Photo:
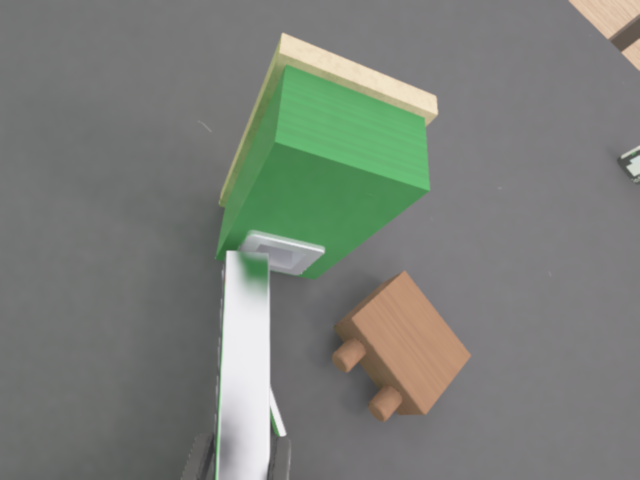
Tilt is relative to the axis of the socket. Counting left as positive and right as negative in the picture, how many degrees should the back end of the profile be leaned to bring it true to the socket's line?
7°
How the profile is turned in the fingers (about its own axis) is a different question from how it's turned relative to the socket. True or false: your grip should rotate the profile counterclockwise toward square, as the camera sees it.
True
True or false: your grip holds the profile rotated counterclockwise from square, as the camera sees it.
False
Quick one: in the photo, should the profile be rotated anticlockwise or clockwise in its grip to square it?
It should be rotated anticlockwise in its grip.
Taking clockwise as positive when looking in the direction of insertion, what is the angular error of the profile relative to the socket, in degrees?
-7°
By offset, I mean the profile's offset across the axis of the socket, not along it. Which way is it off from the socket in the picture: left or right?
Left
